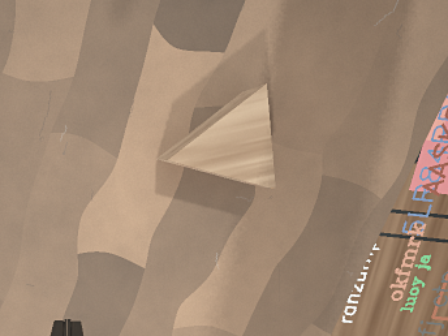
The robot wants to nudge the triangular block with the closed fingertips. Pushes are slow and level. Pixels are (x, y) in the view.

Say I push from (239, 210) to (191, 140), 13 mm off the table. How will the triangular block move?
It slides, and turns clockwise by about 25° (seen from above).
